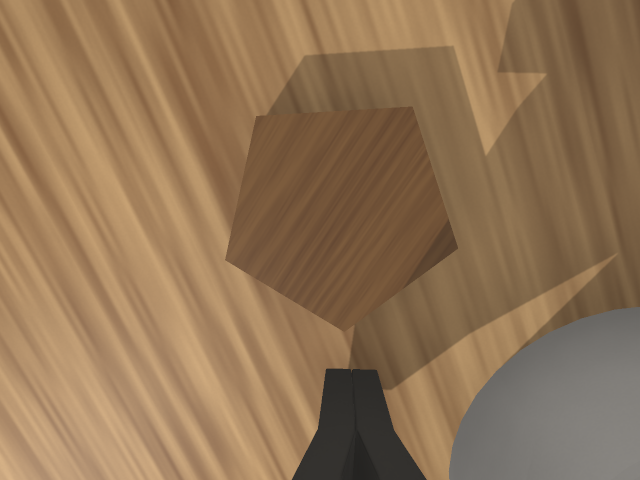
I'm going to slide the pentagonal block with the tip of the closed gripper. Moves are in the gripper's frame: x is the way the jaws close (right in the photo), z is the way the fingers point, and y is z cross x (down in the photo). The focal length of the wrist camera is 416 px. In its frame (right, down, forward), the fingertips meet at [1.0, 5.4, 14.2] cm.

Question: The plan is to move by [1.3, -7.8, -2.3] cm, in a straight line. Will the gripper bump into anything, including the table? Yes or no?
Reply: No

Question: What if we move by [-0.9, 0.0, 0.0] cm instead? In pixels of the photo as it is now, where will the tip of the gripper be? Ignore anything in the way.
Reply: [324, 397]
